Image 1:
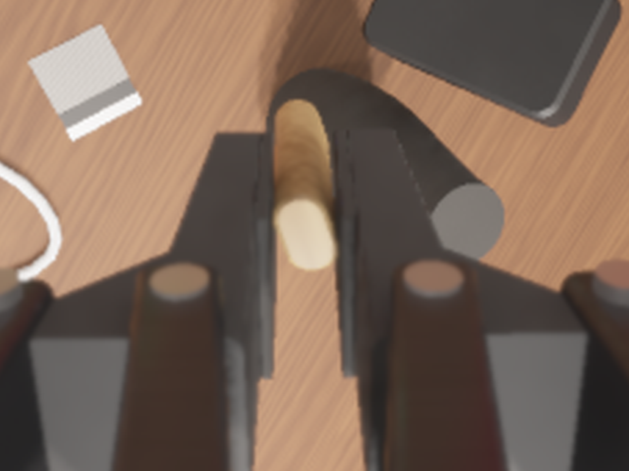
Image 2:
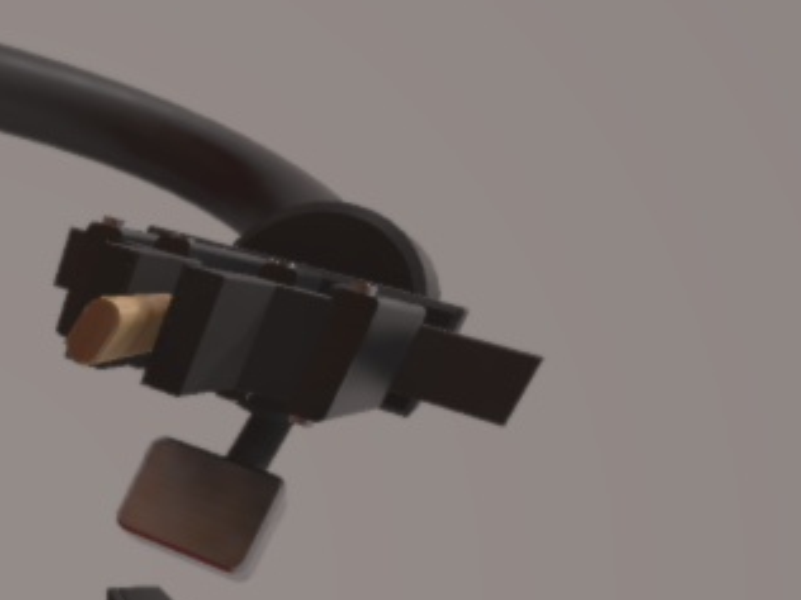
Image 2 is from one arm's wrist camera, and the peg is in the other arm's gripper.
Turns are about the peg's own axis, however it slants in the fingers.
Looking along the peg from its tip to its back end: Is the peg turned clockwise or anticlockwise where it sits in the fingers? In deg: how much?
17 deg clockwise
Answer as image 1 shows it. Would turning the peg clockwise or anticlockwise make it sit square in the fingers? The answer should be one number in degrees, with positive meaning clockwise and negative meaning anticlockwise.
17
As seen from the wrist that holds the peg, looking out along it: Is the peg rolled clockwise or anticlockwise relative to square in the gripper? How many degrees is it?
17 deg anticlockwise
